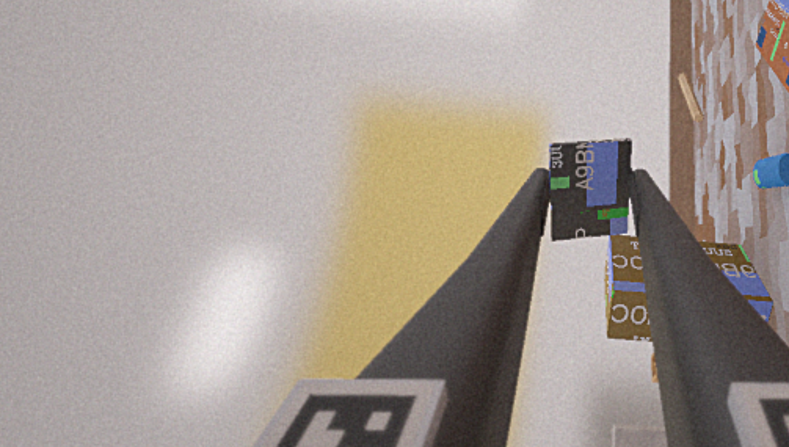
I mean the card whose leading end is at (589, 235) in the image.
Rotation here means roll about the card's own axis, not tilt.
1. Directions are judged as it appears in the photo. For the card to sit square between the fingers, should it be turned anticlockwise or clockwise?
clockwise

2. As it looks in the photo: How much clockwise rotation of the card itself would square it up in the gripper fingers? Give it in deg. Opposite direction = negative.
11
